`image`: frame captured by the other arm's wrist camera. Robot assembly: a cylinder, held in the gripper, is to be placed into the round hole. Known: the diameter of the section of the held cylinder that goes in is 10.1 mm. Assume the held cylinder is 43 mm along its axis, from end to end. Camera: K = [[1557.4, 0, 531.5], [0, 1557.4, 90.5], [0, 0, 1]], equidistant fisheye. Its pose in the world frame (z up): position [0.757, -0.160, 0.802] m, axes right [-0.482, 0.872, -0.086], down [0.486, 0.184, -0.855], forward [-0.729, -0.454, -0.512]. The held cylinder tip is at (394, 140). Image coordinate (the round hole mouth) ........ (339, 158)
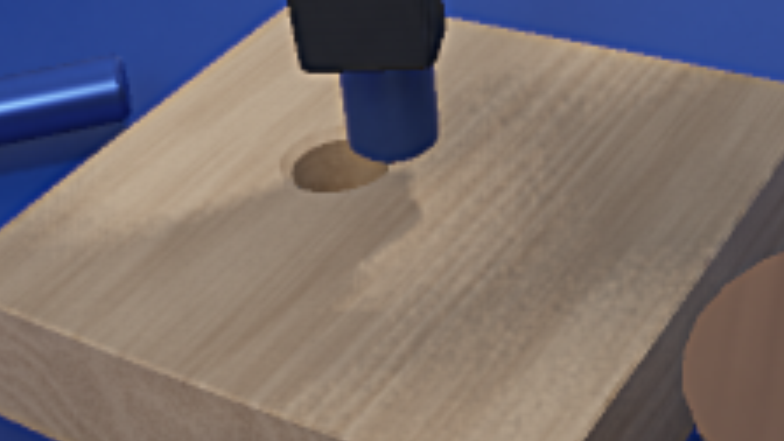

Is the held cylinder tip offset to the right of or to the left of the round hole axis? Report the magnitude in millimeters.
right, 6.5 mm
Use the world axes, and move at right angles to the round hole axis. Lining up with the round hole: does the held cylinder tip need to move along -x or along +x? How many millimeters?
-x, 4.9 mm
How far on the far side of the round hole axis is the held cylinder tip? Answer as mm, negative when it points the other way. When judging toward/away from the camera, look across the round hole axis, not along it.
-11.6
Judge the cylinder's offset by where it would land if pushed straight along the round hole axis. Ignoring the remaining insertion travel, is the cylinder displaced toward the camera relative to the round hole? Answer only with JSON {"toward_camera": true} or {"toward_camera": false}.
{"toward_camera": true}
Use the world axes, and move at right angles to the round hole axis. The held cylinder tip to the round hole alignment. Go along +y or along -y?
-y
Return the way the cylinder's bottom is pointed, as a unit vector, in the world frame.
[-0.04, -0.08, -1.00]
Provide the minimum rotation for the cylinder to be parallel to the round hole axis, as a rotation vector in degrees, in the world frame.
[5, -2, 0]
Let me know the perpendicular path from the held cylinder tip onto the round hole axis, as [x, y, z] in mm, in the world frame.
[-4.9, -12.3, 0.0]
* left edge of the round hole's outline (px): (289, 166)
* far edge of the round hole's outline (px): (335, 132)
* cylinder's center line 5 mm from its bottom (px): (390, 102)
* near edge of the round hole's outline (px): (343, 185)
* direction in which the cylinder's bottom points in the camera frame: [0.04, 0.82, 0.58]
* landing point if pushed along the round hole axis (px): (404, 203)
